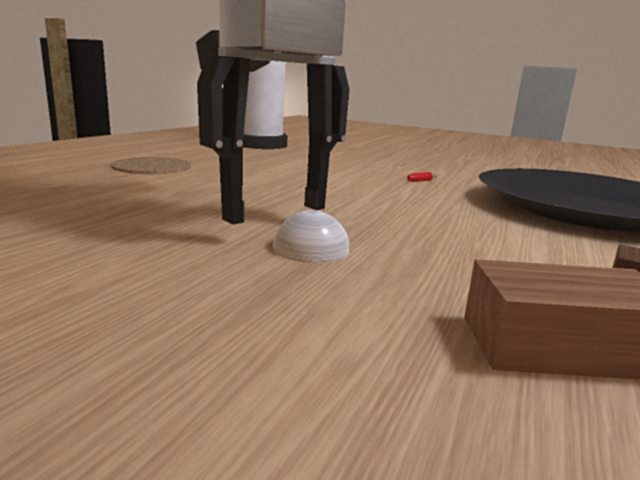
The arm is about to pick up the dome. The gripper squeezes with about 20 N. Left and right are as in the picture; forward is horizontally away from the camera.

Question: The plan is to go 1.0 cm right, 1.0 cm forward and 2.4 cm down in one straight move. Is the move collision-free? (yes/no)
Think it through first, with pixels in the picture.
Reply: Path of the gripper's tip: (276, 213) to (289, 239)
Height above the table: 1.6 cm to -0.7 cm
After 2.0 cm, a finger hits the table at (243, 236).
Answer: no
